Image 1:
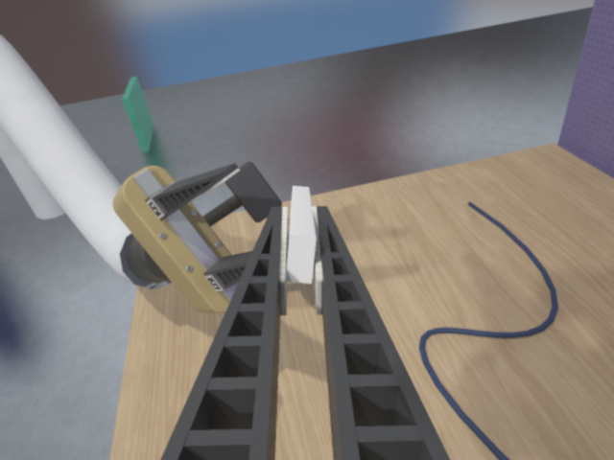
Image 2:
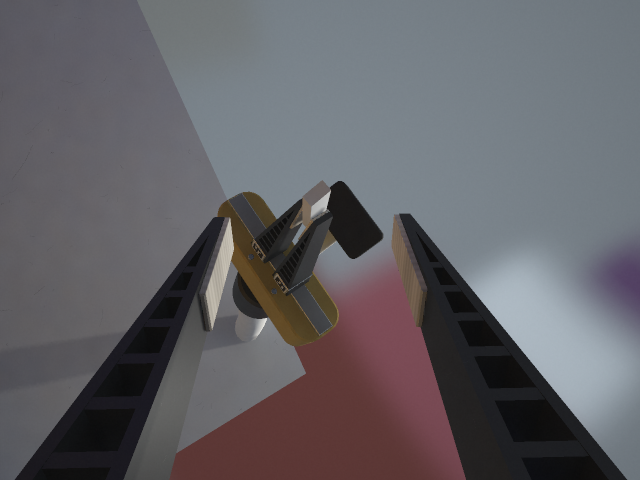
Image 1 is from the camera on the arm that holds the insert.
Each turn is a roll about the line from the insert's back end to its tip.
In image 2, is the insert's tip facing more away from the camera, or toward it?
Toward
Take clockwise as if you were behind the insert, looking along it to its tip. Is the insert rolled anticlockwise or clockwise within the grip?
Clockwise
